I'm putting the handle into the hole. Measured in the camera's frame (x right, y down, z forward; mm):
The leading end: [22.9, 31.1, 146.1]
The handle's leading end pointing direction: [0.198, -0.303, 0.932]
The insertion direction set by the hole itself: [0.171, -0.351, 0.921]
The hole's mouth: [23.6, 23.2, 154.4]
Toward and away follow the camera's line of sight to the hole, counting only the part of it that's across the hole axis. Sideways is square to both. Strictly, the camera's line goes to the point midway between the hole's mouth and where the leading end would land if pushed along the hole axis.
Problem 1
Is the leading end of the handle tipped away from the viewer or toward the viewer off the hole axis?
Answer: Away
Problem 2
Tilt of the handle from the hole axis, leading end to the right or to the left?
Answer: Right
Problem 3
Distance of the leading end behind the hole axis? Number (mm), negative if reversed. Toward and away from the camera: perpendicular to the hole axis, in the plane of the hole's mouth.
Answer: 4
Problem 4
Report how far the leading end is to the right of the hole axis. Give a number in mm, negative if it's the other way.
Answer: 1
